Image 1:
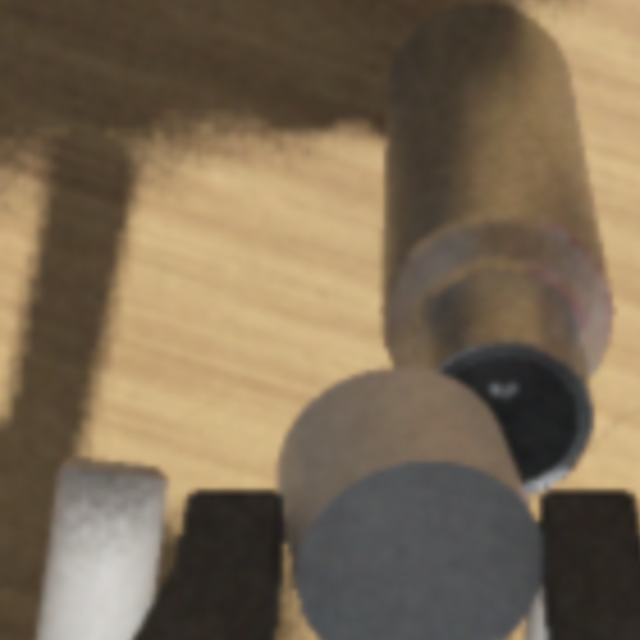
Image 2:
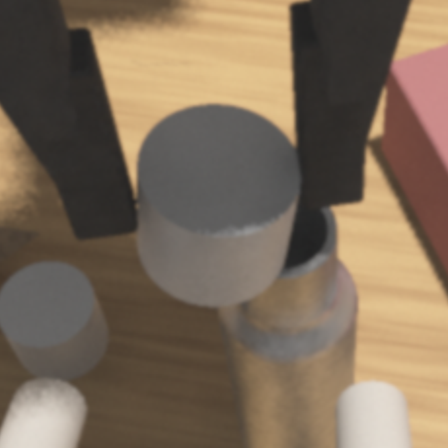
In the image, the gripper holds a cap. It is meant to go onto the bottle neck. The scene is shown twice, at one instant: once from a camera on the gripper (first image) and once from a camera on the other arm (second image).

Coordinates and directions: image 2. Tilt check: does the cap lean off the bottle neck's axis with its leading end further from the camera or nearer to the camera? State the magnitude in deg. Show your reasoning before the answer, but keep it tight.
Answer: If it were straight, the cap would be seen about 32° from end-on
It's seen about 33° from end-on
Its back end leans 33 - 32 = 1° further from the camera, so its leading end points nearer to the camera
Answer: 1 deg nearer

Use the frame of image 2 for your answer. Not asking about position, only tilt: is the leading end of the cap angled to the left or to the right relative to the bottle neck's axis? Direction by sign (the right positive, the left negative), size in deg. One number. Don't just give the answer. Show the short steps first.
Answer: Leading end at (212, 243)
10 mm back along its center line: (216, 203)
If it were straight, that would be at (205, 204)
The difference has a component of 10.7 px to the right
At about 7.34 px/mm, that's 10.7 / 7.34 = 1.5 mm
Its back end leans asin(1.5 / 10) = 9° that way, so its leading end points to the left
Answer: -9

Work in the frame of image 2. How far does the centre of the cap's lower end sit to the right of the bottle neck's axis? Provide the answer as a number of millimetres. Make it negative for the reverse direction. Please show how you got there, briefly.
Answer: Leading end at (212, 243), bottle neck at (282, 229)
Gap along the axis ≈ 3.7 mm
Pushed straight on, it lands at (214, 256)
Its miss has a component of 70.7 px to the left
Scale that way ≈ 6.73 px/mm
Offset = 70.7 / 6.73 = 10.5 mm
Answer: -10.5

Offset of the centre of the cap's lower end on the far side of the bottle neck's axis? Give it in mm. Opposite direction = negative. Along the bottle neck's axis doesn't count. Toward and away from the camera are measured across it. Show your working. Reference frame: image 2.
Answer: Image 2: leading end at (212, 243), bottle neck at (282, 229)
Image 1: leading end at (391, 470), bottle neck at (505, 422)
Let g be the gap along the axis, d the offset away from image 2's camera, and s the offset to the right in image 2
s ≈ -10.5 mm
In image 2 it looks -1.3 mm out along the axis: 0.53 g + 0.84 d + 0.05 s = -1.3
In image 1 it looks 3.6 mm out along the axis: 0.47 g - 0.88 d + 0.1 s = 3.6
Solving: g = 3.7 mm, d = -3.3 mm
Answer: -3.3
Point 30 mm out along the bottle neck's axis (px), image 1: (518, 594)
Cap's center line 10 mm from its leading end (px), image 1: (407, 524)
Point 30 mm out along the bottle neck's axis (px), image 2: (274, 101)
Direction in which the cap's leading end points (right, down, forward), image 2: [-0.14, 0.48, 0.87]
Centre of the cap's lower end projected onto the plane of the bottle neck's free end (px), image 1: (391, 451)

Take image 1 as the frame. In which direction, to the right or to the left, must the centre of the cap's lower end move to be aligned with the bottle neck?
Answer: Right

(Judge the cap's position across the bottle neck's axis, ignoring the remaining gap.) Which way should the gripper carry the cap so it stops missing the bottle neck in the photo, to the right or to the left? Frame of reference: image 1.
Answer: It should carry it to the right.
